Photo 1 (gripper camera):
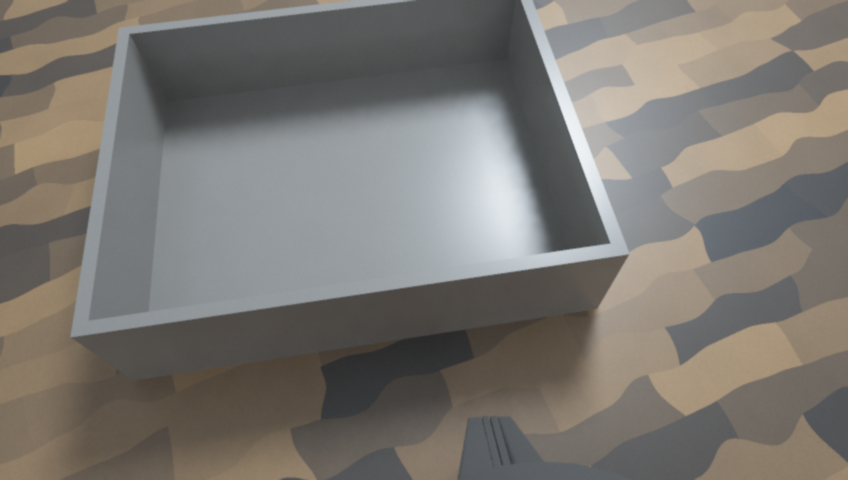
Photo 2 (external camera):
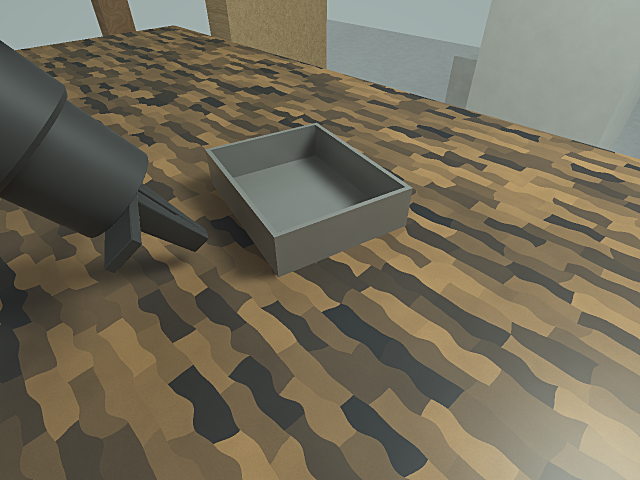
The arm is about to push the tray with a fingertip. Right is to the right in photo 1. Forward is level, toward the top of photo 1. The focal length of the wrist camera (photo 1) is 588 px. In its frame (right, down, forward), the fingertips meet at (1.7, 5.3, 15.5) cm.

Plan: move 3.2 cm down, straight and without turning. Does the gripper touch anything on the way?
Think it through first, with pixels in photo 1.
Path of the gripper's tip: (489, 442) to (481, 463)
Height above the table: 1.8 cm to -1.5 cm
After 1.5 cm, a finger hits the table at (484, 476).
Answer: Yes.

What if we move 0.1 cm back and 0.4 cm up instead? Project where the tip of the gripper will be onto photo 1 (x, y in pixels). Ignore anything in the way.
(491, 444)

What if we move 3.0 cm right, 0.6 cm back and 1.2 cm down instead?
(595, 475)

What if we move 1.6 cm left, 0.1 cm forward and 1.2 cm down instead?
(431, 447)
